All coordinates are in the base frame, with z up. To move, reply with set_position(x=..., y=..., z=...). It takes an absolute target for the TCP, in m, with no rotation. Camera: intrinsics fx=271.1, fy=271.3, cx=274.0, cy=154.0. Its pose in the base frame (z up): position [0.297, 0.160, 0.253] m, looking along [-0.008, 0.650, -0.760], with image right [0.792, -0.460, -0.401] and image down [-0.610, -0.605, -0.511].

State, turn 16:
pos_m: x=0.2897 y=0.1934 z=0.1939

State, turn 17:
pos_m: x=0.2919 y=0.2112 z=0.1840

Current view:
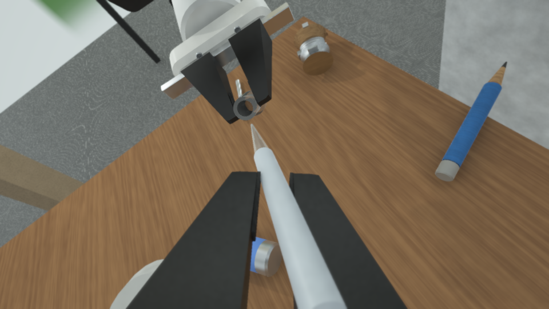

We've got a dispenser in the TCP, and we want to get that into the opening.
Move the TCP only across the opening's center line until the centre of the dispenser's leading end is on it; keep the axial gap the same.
set_position(x=0.2903, y=0.2169, z=0.1907)
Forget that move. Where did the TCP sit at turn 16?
x=0.2897 y=0.1934 z=0.1939
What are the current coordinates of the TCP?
x=0.2919 y=0.2112 z=0.1840
